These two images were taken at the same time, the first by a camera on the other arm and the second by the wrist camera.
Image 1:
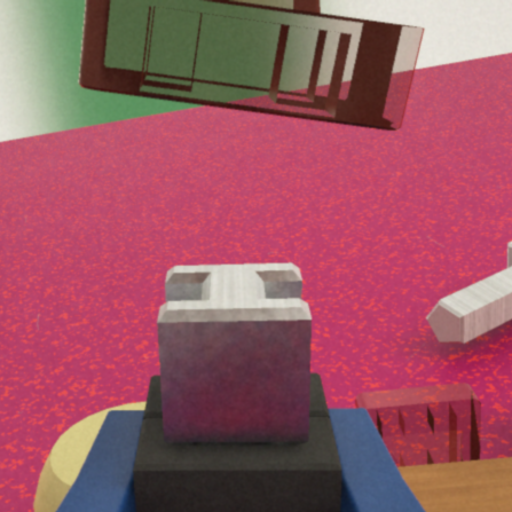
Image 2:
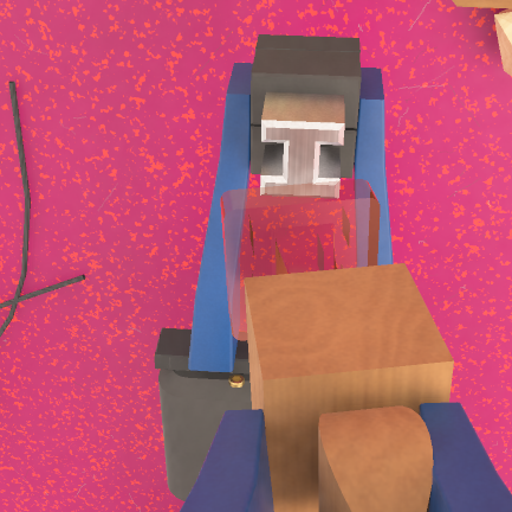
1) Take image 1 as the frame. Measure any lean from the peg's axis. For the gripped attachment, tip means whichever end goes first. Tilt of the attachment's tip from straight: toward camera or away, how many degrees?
Toward, 2°
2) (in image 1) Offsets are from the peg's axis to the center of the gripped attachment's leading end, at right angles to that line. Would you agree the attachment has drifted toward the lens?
Yes
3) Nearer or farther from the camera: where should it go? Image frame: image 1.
farther
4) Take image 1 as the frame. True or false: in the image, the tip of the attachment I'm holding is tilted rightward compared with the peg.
False
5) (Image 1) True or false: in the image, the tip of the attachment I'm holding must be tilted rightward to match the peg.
True
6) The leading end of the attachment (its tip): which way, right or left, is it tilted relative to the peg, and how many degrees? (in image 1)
Left, 10°
